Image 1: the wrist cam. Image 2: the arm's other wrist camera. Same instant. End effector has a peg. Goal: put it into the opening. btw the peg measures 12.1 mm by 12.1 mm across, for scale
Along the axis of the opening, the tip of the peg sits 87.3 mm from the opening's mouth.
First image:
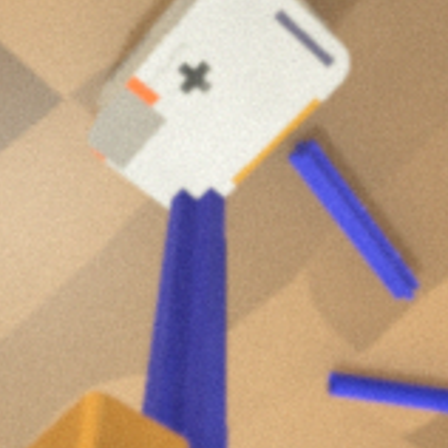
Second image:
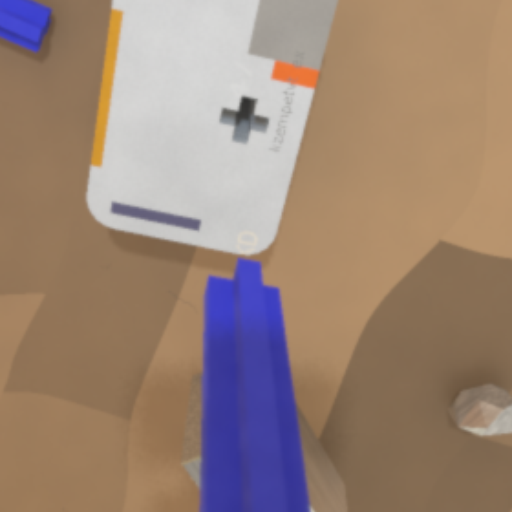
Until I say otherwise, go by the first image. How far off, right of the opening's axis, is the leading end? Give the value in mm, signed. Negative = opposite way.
-1.0
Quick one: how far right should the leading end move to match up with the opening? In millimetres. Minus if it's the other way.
1.0
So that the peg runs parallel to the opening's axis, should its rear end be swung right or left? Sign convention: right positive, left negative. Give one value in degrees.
3
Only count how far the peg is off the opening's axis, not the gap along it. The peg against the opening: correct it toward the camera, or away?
away
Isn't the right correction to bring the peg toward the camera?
No
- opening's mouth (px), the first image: (194, 78)
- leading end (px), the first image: (198, 210)
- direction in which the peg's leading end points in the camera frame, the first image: [0.05, -0.50, 0.86]
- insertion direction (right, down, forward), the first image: [-0.01, -0.51, 0.86]
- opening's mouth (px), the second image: (244, 120)
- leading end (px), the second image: (241, 291)
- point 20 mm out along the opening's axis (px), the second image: (242, 147)
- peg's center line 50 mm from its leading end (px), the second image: (254, 498)
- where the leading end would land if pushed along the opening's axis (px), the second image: (249, 121)
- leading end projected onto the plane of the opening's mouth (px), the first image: (191, 75)
